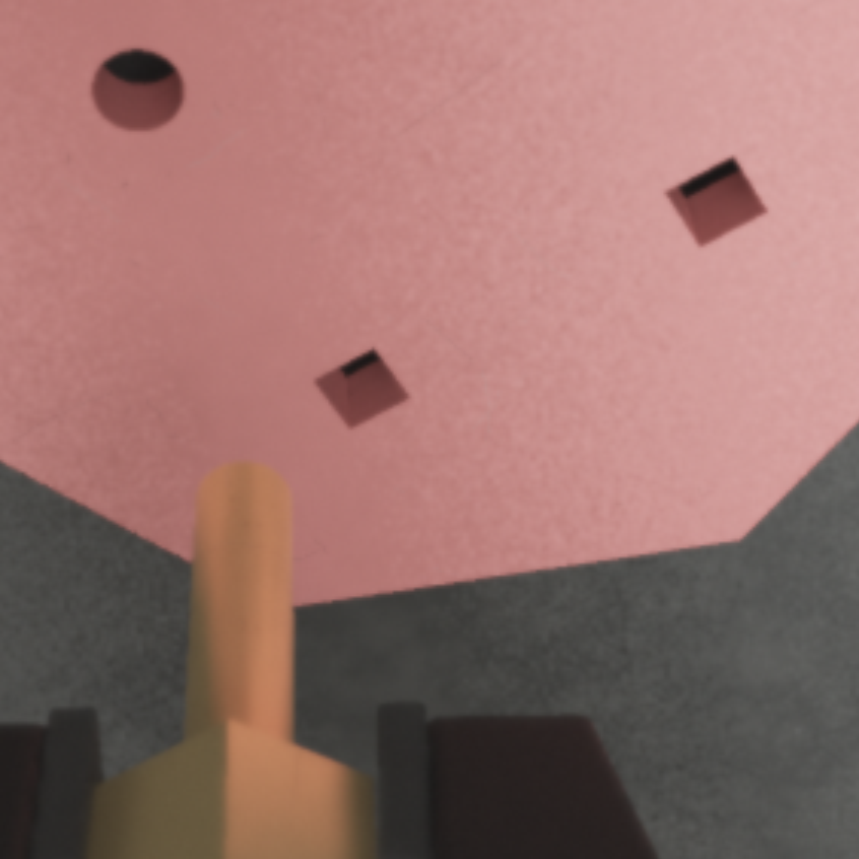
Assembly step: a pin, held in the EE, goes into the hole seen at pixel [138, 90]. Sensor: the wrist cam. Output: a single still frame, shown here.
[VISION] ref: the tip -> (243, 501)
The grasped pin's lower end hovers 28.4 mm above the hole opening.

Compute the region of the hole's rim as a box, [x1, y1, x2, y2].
[91, 49, 184, 131]
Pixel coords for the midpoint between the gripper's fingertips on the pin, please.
(243, 814)
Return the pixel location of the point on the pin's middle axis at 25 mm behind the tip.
(238, 790)
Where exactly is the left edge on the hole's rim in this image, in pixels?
(91, 89)
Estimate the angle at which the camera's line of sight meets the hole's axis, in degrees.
27.9°
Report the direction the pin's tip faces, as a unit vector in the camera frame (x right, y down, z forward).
[-0.02, -0.51, 0.86]
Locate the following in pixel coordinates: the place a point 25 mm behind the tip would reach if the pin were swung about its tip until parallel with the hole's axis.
(247, 807)
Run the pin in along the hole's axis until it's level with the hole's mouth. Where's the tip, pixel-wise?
(240, 243)
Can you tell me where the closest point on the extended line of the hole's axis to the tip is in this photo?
(124, 335)
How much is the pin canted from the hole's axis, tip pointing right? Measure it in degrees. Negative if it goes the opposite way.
1.1
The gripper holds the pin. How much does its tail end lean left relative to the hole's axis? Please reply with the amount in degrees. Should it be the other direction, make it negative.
1.1
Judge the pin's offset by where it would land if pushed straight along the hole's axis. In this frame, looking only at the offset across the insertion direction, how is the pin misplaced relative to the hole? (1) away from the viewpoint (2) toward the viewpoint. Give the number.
1
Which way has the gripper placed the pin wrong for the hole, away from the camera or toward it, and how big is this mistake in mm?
Away from the camera, 11.2 mm.
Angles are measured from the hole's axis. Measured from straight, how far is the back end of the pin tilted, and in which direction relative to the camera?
2.5°, toward the camera
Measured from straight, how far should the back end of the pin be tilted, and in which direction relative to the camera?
2.5°, away from the camera
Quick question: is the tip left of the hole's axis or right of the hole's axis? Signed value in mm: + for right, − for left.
6.8
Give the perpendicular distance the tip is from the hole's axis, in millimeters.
13.1 mm
